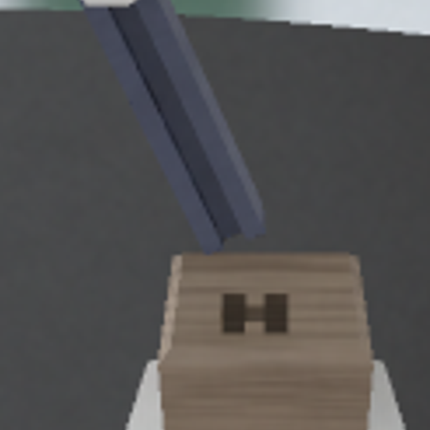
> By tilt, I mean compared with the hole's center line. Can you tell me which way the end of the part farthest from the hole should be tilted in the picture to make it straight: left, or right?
Right
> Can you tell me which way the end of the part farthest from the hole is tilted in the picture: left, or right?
Left
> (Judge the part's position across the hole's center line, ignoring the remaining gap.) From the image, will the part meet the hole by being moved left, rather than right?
No
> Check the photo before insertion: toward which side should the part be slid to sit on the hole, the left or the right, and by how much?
The right, 2 mm
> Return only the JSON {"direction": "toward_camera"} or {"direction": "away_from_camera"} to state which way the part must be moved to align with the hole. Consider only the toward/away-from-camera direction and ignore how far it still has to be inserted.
{"direction": "toward_camera"}
